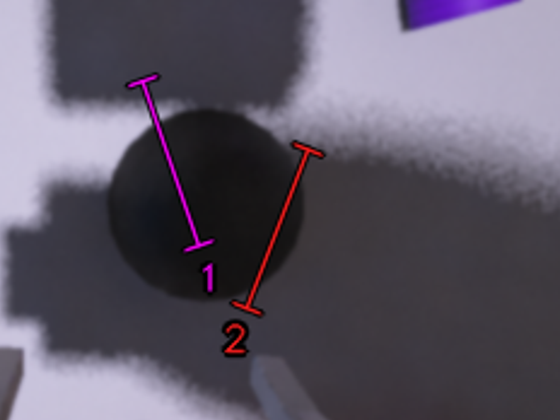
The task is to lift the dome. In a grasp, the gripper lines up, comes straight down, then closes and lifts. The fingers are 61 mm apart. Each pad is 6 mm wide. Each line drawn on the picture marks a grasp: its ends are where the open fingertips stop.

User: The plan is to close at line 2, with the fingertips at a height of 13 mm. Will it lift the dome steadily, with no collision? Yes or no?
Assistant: No
